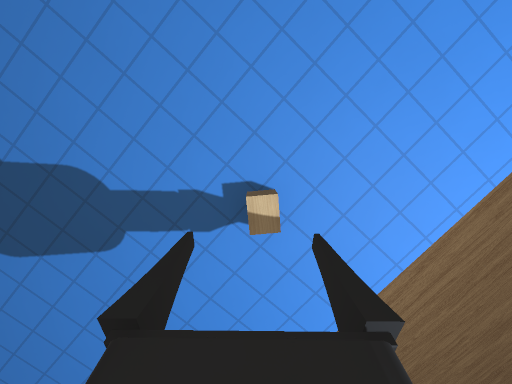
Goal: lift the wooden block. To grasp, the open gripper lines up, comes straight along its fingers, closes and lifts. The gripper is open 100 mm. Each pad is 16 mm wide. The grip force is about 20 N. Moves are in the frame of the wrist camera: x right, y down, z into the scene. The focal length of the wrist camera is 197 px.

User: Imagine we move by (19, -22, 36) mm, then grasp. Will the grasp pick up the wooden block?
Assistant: Yes

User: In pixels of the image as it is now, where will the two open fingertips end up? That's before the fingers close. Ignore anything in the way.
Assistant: (223, 208) and (321, 210)
